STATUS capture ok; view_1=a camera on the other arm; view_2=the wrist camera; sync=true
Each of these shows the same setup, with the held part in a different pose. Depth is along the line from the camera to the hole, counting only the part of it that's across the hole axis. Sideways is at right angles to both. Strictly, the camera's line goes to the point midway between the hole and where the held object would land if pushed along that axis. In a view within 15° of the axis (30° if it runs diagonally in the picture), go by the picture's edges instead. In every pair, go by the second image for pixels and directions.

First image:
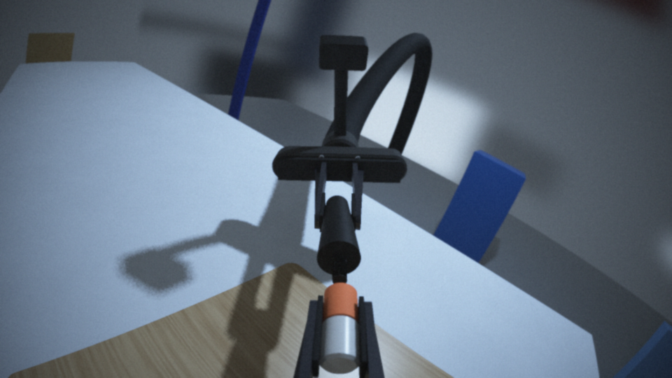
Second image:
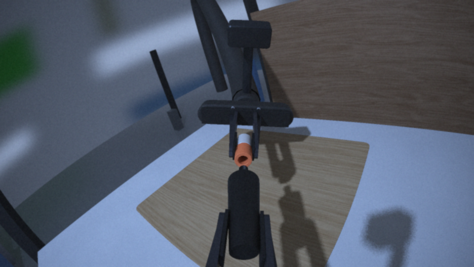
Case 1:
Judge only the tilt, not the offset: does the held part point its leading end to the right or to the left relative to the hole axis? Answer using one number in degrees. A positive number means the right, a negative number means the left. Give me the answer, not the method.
-2
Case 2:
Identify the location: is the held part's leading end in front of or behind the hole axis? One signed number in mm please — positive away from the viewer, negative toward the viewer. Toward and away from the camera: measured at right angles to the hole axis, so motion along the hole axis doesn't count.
+2
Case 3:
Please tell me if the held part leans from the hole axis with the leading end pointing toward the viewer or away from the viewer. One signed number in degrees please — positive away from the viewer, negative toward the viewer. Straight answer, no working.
0
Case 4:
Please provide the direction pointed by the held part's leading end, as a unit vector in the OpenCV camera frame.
[0.03, -0.45, 0.89]

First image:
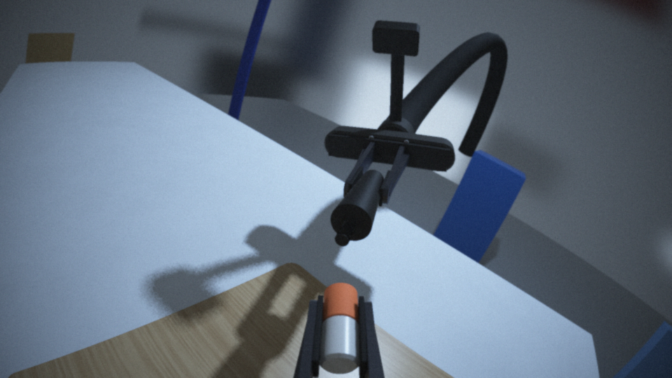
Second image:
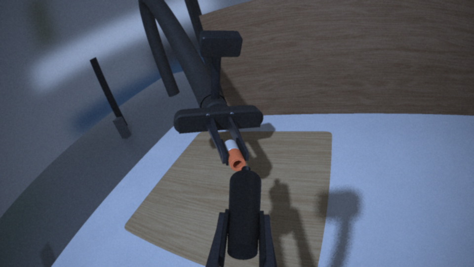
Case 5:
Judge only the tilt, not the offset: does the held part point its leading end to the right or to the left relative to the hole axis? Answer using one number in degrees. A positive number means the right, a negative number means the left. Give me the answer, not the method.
+15
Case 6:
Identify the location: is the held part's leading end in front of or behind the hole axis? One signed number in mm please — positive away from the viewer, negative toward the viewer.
-12
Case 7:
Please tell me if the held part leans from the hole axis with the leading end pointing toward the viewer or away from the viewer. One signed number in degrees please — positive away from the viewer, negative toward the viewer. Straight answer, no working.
+7
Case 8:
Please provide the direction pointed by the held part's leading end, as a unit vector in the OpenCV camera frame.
[0.06, -0.44, 0.90]

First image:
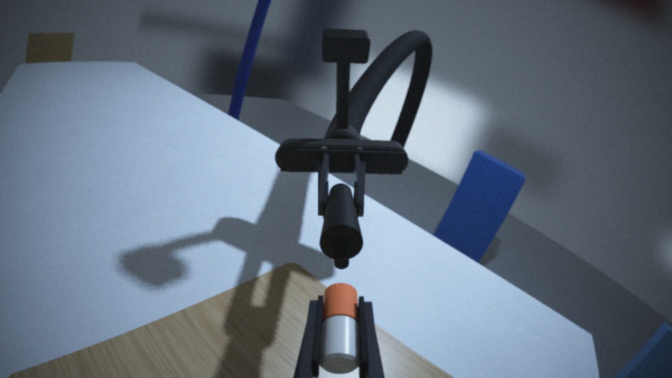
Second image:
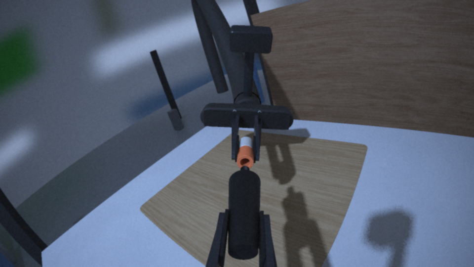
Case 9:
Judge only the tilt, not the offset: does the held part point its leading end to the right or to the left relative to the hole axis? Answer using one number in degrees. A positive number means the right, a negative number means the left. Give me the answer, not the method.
-1
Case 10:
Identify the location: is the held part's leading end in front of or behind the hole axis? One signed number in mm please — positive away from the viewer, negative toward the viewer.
-4
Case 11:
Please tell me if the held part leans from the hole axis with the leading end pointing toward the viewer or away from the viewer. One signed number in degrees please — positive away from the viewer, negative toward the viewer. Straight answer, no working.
0
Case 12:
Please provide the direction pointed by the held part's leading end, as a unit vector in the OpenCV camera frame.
[0.05, -0.44, 0.90]

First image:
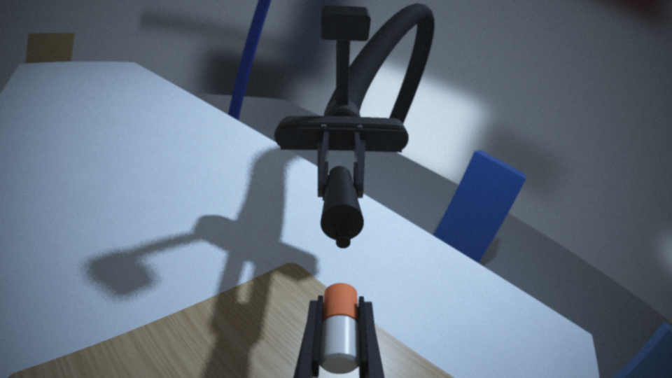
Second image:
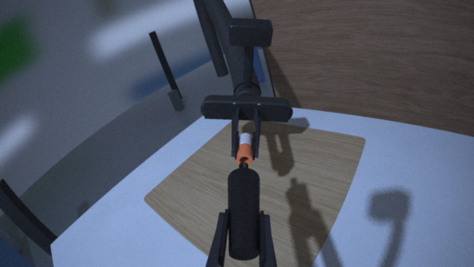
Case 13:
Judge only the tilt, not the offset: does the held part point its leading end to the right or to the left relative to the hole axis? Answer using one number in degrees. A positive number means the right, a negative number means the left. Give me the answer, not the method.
-2
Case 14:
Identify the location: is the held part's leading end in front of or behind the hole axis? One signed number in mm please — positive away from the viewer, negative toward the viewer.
-13
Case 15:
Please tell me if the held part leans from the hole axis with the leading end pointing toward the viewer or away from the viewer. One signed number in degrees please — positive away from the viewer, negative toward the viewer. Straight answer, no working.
+2
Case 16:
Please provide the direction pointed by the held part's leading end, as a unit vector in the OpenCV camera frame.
[0.03, -0.50, 0.86]

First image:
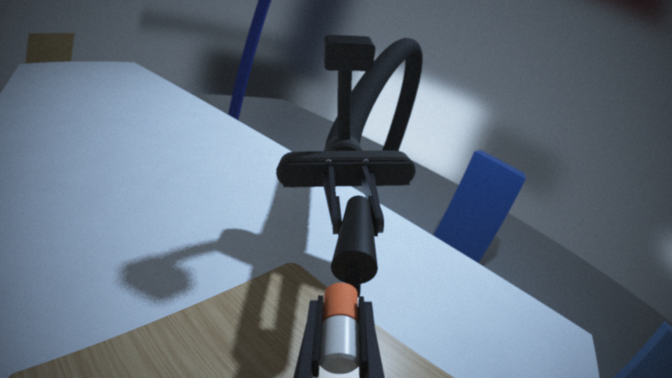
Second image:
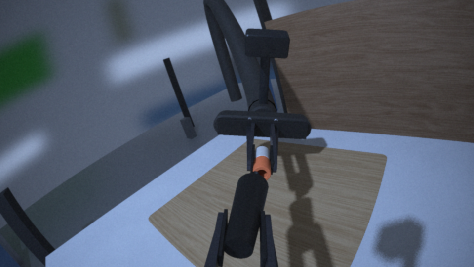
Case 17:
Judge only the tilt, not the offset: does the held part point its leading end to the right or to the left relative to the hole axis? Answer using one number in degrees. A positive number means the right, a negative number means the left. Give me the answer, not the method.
+4
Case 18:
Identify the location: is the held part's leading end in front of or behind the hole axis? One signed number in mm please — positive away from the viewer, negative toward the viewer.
0
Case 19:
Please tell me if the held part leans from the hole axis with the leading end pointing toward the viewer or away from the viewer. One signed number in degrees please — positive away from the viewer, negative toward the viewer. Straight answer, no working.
+3
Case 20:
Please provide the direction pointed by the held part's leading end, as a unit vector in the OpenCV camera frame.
[0.19, -0.35, 0.92]
